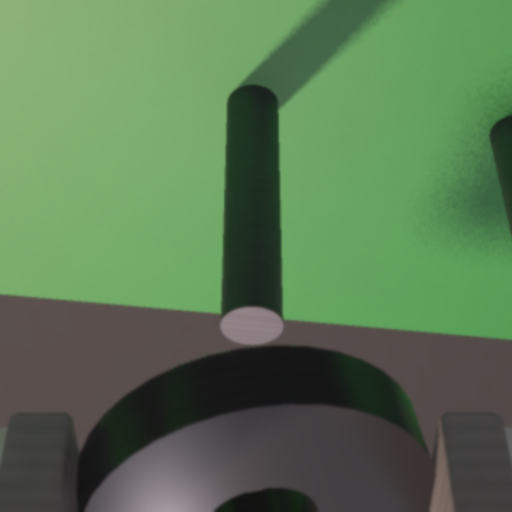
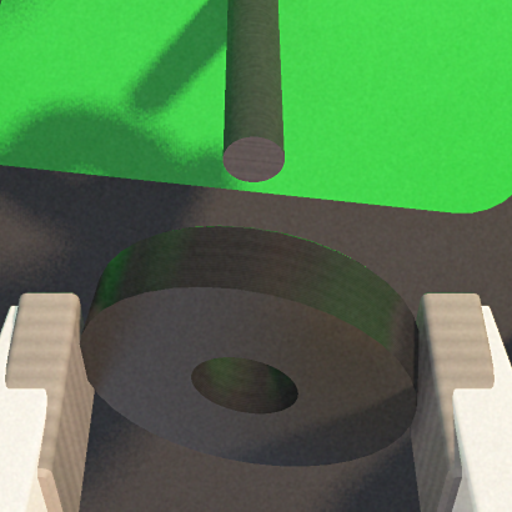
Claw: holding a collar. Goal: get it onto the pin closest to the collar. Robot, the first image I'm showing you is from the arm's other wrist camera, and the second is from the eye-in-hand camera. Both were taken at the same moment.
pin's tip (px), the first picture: (251,326)
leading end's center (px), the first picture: (249,459)
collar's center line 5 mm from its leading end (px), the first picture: (258,503)
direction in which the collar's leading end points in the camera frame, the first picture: [-0.16, -0.62, 0.77]
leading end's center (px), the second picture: (255,325)
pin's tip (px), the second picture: (253,160)
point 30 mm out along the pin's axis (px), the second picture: (254,380)
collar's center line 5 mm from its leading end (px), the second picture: (247,368)
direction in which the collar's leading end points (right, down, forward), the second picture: [0.16, -0.68, 0.71]
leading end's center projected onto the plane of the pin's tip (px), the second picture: (254,190)
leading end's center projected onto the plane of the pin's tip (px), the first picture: (250,299)
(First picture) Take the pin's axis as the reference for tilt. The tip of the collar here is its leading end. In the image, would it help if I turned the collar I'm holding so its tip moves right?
Yes
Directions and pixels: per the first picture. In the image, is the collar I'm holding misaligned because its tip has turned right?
No
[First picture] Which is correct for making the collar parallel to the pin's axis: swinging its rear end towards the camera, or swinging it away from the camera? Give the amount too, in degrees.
6° away
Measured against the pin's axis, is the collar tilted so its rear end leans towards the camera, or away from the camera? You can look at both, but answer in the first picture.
towards
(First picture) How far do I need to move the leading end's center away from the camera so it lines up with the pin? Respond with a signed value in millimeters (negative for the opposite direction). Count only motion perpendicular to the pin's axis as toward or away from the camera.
5.0
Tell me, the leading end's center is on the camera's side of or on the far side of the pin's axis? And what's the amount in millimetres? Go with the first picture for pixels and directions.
5.0 mm to the camera's side
